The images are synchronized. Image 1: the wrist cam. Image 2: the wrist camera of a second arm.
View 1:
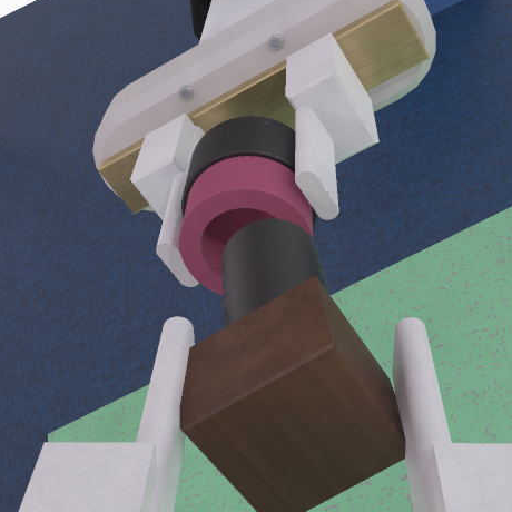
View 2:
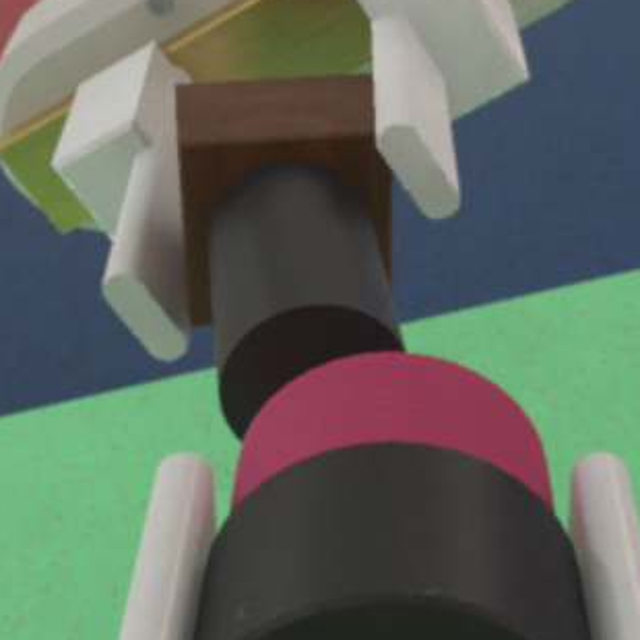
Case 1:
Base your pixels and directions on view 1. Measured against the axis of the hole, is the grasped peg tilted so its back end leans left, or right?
right

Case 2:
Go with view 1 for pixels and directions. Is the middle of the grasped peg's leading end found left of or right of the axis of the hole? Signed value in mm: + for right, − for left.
5.8

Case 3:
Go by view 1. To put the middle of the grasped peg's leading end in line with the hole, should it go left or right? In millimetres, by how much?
left, 5.8 mm

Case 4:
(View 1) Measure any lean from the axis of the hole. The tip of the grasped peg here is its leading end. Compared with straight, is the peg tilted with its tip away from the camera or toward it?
It's tilted with its tip away from the camera.

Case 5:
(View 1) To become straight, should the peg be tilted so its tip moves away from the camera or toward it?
It should be tilted so its tip moves toward the camera.

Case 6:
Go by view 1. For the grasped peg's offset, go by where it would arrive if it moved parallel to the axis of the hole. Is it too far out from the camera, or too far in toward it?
Too far in toward the camera, 6.7 mm.

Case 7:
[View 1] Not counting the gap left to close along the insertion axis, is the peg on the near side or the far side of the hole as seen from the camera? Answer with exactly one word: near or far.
near
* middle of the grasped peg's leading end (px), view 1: (270, 261)
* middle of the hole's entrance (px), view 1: (246, 246)
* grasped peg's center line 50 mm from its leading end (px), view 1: (296, 413)
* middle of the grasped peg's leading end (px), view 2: (316, 387)
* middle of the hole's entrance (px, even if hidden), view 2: (392, 484)
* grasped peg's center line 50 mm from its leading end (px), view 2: (281, 188)
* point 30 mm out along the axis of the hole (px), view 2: (392, 330)
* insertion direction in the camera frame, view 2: [0.00, 0.43, -0.91]
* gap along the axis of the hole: 14.7 mm
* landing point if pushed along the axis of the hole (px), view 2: (309, 468)
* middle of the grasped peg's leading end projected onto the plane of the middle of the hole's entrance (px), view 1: (271, 225)
